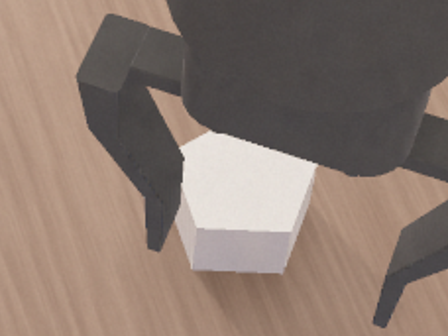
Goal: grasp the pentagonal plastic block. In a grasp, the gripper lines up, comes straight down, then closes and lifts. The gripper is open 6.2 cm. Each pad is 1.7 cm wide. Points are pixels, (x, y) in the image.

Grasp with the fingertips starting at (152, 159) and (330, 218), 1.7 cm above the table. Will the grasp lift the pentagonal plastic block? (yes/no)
yes
